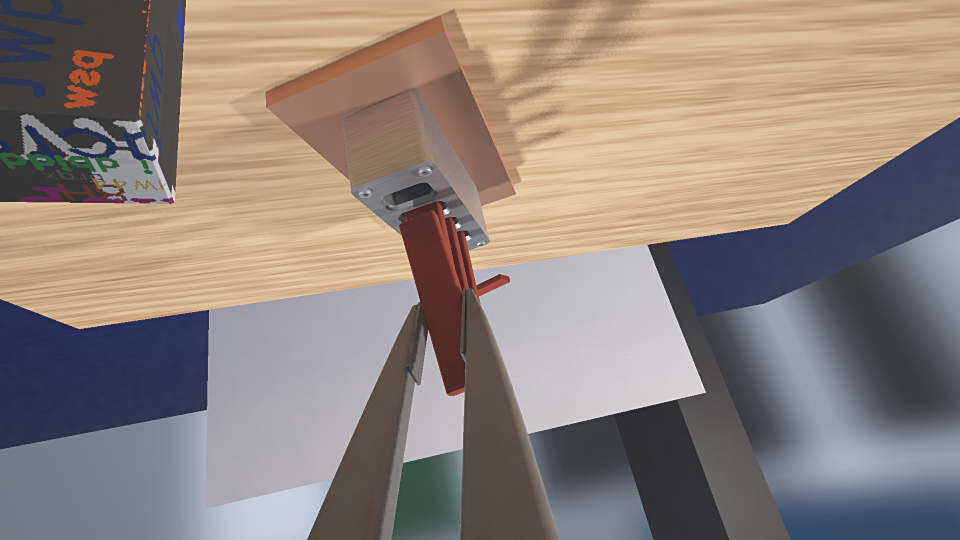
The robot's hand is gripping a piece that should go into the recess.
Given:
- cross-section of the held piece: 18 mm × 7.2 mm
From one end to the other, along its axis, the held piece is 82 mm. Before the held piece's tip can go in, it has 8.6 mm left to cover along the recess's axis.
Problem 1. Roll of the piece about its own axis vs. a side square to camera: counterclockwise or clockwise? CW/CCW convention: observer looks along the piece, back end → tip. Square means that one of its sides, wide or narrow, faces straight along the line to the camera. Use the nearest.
counterclockwise
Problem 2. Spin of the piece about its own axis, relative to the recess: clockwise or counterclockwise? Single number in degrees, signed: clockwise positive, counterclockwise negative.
0.6
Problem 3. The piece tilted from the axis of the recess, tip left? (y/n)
yes
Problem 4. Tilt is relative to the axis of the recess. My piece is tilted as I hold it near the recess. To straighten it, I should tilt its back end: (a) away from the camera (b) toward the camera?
a
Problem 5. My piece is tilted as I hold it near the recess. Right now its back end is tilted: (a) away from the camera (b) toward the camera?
b
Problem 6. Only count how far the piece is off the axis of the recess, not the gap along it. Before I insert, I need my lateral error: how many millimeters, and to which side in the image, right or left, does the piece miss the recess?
2.3 mm, right
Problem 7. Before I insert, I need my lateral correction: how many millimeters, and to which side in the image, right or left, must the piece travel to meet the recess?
2.3 mm, left
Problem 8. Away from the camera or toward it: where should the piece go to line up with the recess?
Toward it
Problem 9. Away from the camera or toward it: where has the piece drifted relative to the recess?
Away from it
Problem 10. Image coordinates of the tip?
[417, 219]
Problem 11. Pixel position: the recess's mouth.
[408, 197]
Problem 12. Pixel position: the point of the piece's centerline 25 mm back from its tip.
[432, 265]
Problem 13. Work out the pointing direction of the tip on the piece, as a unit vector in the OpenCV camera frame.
[-0.31, -0.87, 0.39]
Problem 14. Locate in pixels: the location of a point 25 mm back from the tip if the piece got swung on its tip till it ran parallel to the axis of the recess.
[426, 267]
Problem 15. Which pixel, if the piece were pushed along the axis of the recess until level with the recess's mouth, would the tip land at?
[415, 203]
